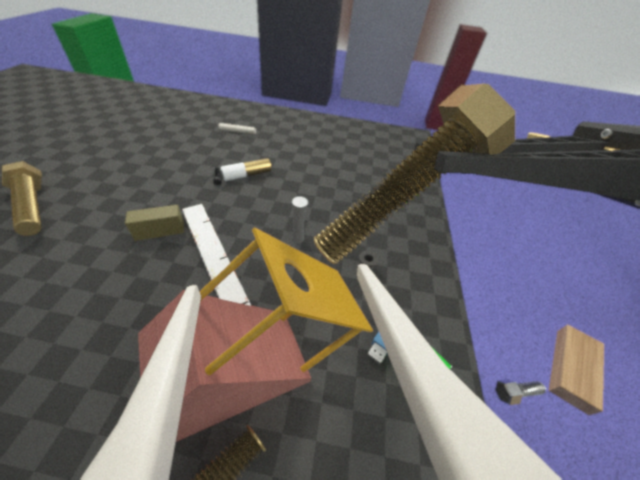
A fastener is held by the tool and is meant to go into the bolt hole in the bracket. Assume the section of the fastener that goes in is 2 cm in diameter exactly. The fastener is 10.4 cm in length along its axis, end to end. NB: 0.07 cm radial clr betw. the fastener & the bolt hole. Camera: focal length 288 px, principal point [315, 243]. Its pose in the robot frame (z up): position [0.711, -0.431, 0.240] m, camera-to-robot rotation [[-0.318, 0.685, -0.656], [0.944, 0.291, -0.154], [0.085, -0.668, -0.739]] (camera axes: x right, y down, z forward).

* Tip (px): [325, 250]
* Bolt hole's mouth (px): [298, 275]
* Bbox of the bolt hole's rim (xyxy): [285, 261, 311, 290]
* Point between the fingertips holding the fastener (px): [427, 156]
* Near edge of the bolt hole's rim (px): [293, 280]
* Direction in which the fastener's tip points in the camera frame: [-0.73, 0.63, 0.25]
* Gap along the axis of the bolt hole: 22.0 mm
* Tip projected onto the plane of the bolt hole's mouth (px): [296, 274]
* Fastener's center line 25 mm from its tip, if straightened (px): [360, 221]
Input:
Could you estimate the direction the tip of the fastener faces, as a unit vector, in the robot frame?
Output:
[0.51, -0.55, -0.67]
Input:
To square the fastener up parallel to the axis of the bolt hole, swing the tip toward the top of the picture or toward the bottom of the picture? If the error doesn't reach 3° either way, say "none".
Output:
none
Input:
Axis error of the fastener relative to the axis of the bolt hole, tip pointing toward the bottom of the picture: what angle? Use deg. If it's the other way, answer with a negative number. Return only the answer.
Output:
0
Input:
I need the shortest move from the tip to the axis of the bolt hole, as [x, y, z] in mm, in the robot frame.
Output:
[-1.2, 1.1, -1.9]
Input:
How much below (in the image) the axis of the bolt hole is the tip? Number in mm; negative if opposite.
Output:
-1.3
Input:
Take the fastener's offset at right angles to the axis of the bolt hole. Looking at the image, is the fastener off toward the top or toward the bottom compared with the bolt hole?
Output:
It's off toward the top of the image.
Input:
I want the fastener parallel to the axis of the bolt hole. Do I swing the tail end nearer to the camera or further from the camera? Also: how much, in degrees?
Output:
0°
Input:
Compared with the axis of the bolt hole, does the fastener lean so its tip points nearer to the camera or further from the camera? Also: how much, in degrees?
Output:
0°
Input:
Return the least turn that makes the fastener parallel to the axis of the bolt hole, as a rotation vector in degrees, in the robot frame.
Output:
[0, 0, 0]
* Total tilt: 0°
